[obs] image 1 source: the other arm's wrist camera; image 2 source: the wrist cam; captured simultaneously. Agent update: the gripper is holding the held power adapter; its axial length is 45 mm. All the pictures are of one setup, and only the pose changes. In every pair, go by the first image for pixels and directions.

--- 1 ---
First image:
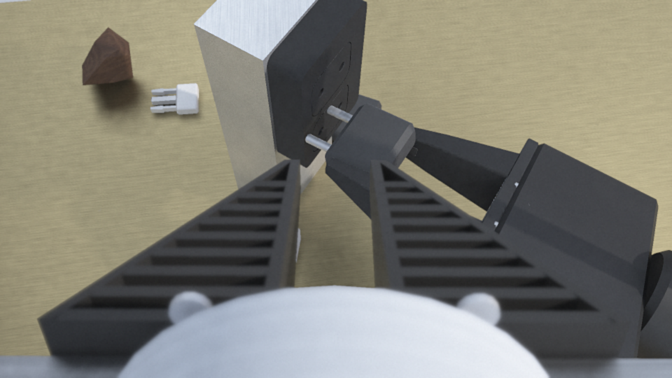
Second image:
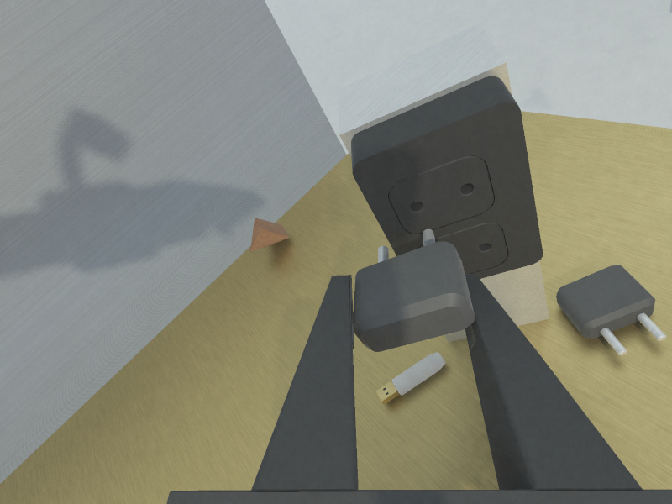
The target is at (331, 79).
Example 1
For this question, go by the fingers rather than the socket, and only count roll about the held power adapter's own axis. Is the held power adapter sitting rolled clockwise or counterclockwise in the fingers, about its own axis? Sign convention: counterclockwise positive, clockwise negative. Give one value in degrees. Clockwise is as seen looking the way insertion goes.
29
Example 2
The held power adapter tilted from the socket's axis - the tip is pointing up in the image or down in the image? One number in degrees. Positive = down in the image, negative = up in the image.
3

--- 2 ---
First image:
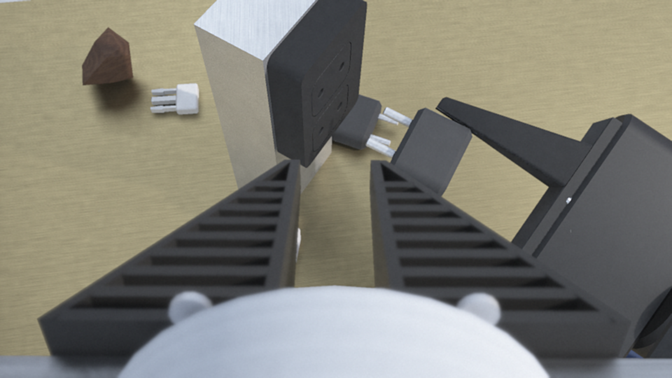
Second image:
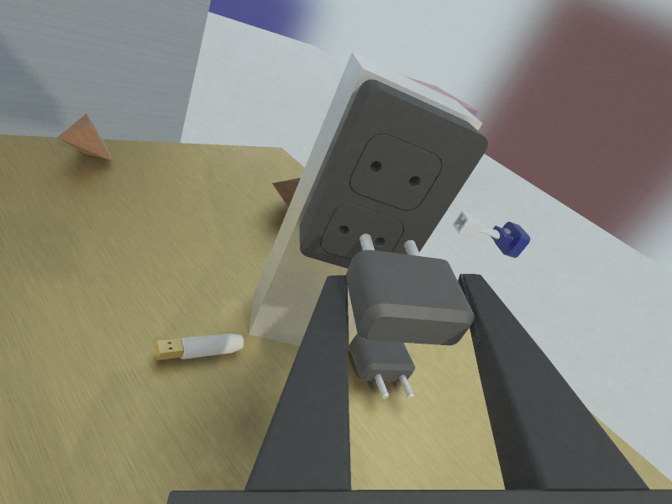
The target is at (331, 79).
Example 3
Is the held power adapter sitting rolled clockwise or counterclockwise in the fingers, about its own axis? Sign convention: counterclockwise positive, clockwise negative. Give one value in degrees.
-16
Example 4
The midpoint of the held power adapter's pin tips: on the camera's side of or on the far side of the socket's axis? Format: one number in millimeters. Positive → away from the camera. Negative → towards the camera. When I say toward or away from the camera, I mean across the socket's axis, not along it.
14.1
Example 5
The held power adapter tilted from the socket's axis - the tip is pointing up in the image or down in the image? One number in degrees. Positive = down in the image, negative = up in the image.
1
